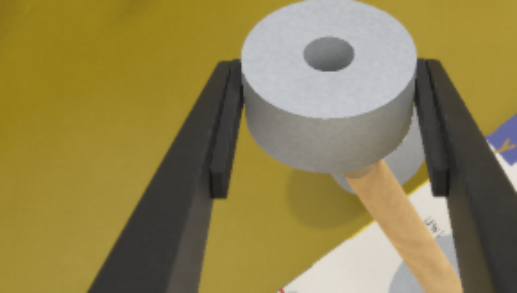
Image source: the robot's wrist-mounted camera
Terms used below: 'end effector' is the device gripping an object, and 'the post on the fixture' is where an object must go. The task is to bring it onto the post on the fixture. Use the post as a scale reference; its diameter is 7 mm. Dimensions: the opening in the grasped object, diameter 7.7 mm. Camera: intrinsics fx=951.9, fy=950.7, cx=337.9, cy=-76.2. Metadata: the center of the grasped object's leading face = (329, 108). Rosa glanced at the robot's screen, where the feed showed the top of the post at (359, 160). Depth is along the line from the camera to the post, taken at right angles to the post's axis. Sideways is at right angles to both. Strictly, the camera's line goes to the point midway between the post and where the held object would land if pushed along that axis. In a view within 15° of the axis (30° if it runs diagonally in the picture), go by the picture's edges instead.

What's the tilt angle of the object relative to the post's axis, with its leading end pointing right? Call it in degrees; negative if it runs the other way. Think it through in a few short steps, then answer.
Leading end at (329, 108)
10 mm back along its center line: (329, 61)
If it were straight, that would be at (303, 70)
The difference has a component of 25.8 px right
At about 6.66 px/mm, that's 25.8 / 6.66 = 3.9 mm
Its top leans asin(3.9 / 10) = 23° that way, so its leading end points left
Answer: -23
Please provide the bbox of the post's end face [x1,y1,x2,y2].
[339, 142, 378, 178]
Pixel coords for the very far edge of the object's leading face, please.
(297, 56)
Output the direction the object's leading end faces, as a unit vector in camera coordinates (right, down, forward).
[0.00, 0.82, 0.57]
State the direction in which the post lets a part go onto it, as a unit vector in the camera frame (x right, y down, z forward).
[0.38, 0.70, 0.60]
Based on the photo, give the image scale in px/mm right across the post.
6.0
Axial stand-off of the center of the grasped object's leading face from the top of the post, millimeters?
14.6 mm
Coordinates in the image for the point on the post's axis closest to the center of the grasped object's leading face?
(324, 109)
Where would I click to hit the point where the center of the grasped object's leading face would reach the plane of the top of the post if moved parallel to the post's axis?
(363, 159)
